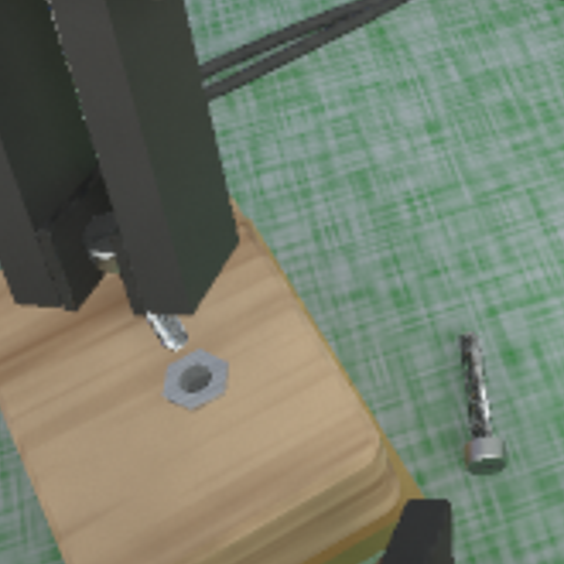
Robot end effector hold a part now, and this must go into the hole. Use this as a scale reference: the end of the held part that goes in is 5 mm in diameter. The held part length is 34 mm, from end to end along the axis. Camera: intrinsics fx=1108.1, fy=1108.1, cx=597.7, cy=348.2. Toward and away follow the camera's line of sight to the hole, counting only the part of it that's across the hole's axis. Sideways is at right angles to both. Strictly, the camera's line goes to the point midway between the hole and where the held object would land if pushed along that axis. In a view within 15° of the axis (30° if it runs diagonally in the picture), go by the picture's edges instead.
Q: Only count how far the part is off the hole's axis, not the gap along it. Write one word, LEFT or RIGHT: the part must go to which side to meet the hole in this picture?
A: LEFT
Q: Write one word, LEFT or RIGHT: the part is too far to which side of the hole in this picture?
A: RIGHT
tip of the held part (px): [175, 340]
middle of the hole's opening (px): [195, 378]
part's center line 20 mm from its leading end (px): [139, 279]
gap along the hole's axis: 12.0 mm
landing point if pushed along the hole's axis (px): [197, 372]
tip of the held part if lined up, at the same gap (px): [173, 346]
